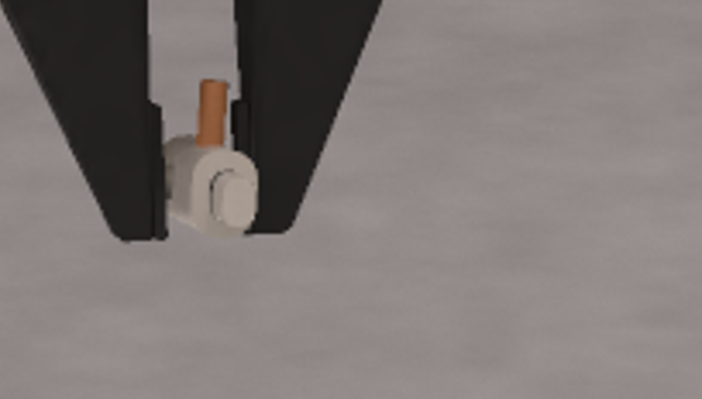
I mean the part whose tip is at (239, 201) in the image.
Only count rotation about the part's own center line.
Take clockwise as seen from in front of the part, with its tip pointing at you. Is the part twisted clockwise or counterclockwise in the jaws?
clockwise
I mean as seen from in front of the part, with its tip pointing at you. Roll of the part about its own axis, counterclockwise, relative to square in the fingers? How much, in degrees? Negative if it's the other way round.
-6
